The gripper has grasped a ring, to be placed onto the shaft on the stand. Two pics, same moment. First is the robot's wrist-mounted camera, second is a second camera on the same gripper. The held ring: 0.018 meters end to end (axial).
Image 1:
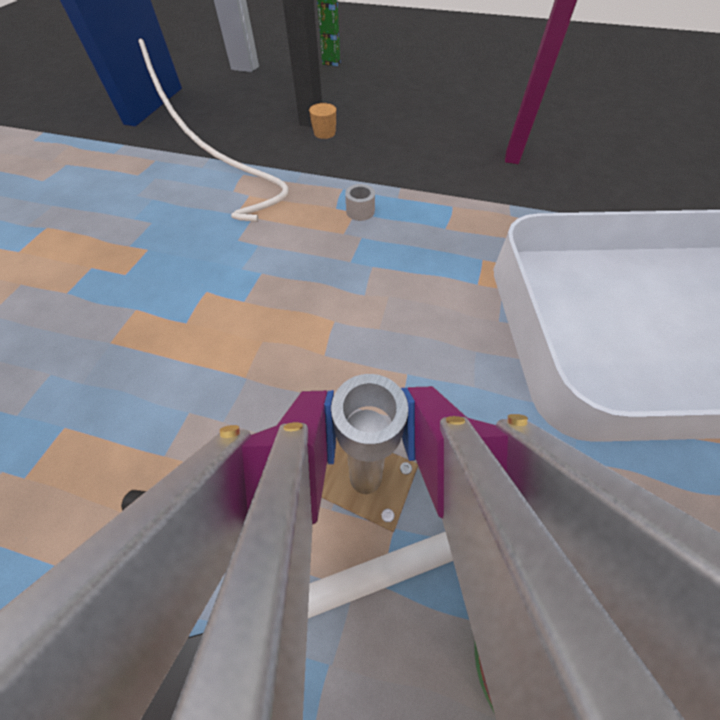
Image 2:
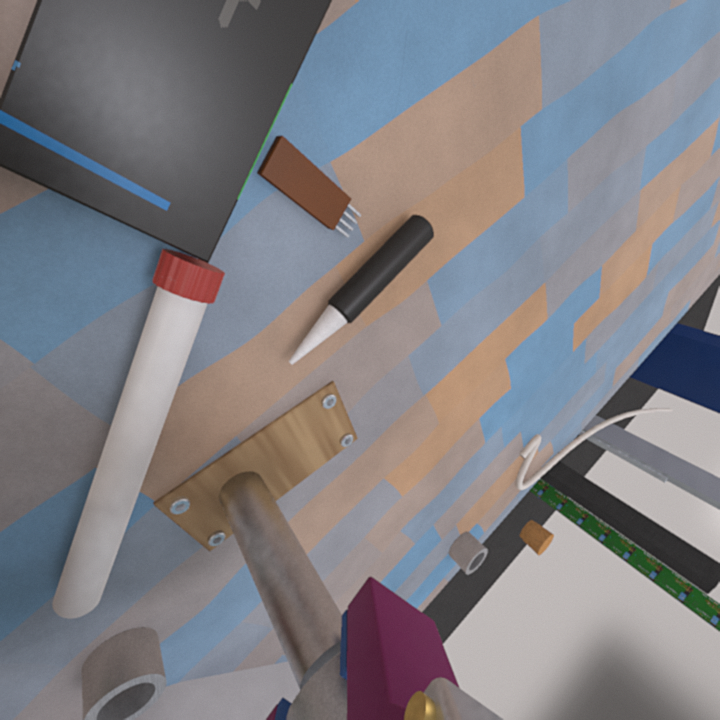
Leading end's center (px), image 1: [369, 428]
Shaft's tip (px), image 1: [366, 430]
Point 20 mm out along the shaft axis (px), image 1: [367, 406]
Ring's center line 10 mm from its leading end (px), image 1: [369, 416]
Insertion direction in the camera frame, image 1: [0.00, 0.54, 0.84]
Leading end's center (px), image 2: [333, 682]
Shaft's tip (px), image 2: [329, 664]
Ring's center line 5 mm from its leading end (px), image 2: [344, 704]
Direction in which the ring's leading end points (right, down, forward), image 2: [-0.57, -0.40, 0.72]
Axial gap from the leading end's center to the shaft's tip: 3.3 mm
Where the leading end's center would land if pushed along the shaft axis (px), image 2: [326, 668]
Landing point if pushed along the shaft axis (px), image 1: [368, 431]
